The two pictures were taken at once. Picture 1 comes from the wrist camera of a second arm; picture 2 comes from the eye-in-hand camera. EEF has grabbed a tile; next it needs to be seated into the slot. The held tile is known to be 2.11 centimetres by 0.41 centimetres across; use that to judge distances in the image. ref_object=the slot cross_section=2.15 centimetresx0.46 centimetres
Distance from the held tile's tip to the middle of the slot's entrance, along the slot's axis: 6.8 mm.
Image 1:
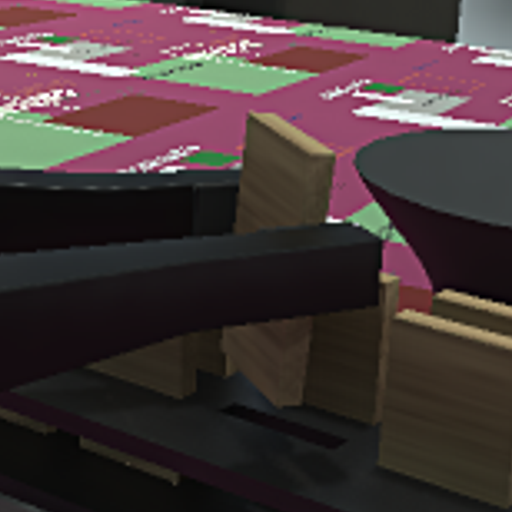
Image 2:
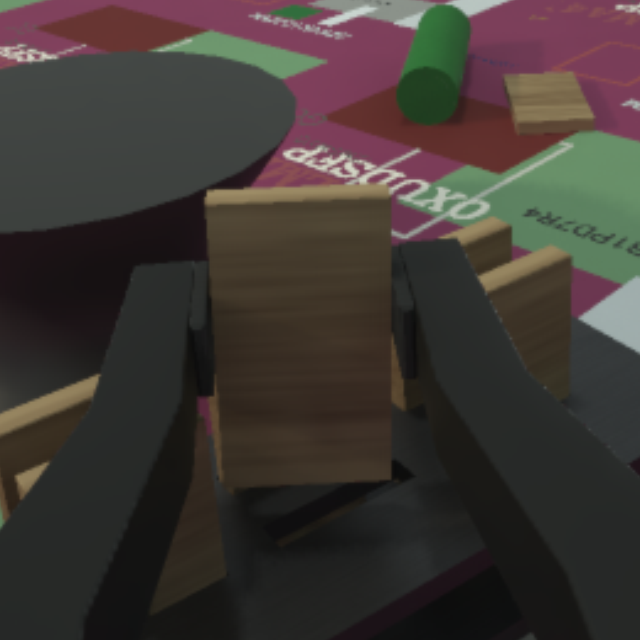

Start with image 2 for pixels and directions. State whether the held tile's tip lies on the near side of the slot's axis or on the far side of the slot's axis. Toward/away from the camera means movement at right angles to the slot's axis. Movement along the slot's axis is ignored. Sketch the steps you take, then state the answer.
Image 2: tip at (307, 475), slot at (340, 500)
Image 1: tip at (259, 377), slot at (282, 425)
Let g be the gap along the axis, d the offset away from image 2's camera, and s the offset to the right in image 2
s ≈ -4.0 mm
In image 2 it looks 3.4 mm out along the axis: 0.76 g + 0.65 d + 0.01 s = 3.4
In image 1 it looks -4.1 mm across the axis (right is positive): 0.9 d + 0.44 s = -4.1
Solving: g = 6.8 mm, d = -2.6 mm
=> near side

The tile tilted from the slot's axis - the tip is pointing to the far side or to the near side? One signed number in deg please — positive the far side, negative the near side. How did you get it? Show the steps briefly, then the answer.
If it were straight, the tile would be seen about 50° from end-on
It's seen about 53° from end-on
Its top leans 53 - 50 = 3° to the far side, so its tip points to the near side
=> -3

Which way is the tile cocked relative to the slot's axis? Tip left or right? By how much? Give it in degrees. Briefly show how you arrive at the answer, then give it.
Tip at (307, 475)
30 mm back along its center line: (300, 261)
If it were straight, that would be at (287, 268)
The difference has a component of 13.3 px right
At about 8.57 px/mm, that's 13.3 / 8.57 = 1.6 mm
Its top leans asin(1.6 / 30) = 3° that way, so its tip points left
=> left, 3 deg

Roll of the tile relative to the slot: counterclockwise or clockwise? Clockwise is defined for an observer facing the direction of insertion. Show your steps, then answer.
Across its tip, its midline runs from (223, 479) to (389, 471)
Matched to the slot, that would run from (234, 506) to (374, 446)
So it's rolled about 30° clockwise
=> clockwise

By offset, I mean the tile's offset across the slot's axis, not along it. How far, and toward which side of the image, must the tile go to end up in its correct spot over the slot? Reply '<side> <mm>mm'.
right 4.0mm

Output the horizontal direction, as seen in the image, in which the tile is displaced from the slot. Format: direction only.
left
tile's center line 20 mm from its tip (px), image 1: (274, 255)
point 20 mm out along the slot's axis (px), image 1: (290, 303)
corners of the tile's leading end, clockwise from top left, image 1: (220, 351), (244, 349), (300, 405), (275, 408)
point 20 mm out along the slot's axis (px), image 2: (330, 373)
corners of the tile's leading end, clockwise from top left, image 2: (224, 469), (388, 461), (391, 481), (223, 489)
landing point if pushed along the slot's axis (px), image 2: (311, 517)
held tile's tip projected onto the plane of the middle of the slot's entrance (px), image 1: (257, 417)

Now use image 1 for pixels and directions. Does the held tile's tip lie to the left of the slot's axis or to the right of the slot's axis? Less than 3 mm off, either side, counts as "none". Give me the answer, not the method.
left

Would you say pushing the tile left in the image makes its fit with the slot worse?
Yes
